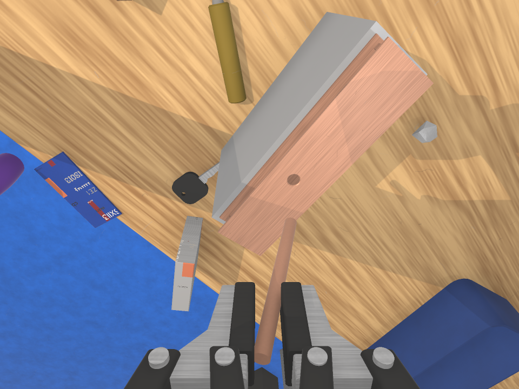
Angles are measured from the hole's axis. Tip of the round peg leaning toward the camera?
No

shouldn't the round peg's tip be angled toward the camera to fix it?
yes

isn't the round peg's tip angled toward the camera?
no

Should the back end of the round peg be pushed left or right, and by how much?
Right, 14°

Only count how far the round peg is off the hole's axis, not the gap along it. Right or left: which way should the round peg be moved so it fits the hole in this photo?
right

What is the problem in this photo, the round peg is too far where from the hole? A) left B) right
A
